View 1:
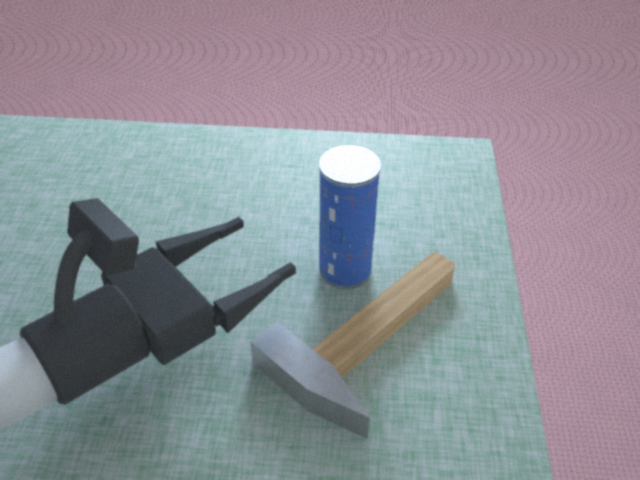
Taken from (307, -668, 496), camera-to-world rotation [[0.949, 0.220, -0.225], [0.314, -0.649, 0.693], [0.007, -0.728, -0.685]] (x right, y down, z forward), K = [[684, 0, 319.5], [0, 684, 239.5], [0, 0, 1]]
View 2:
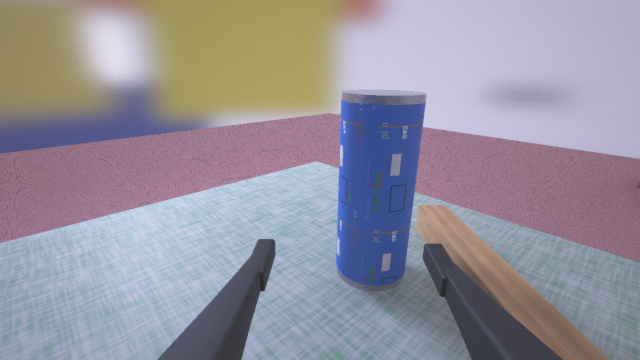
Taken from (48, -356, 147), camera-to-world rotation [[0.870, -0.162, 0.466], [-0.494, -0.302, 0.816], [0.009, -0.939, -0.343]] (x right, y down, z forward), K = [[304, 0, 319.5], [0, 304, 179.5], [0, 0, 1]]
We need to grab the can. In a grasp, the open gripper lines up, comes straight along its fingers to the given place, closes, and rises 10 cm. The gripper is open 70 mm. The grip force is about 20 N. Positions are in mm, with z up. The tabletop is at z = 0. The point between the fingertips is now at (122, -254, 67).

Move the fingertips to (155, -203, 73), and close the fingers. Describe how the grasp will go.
A finger hits the can on the way in.

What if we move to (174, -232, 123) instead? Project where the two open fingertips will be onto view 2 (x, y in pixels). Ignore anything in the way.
(343, 115) and (471, 117)
